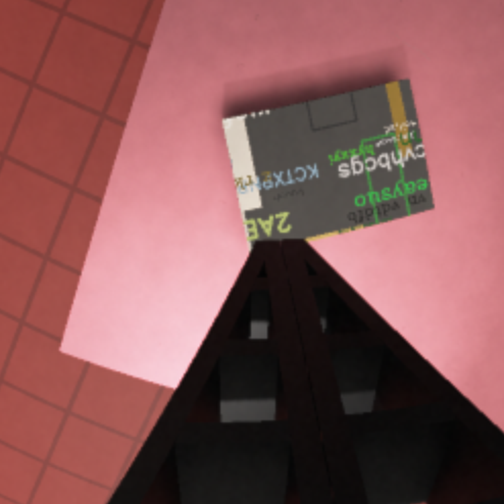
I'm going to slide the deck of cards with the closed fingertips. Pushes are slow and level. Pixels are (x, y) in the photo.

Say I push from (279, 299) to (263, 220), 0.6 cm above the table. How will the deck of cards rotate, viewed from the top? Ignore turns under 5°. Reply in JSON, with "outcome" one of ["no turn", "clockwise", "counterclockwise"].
{"outcome": "clockwise"}
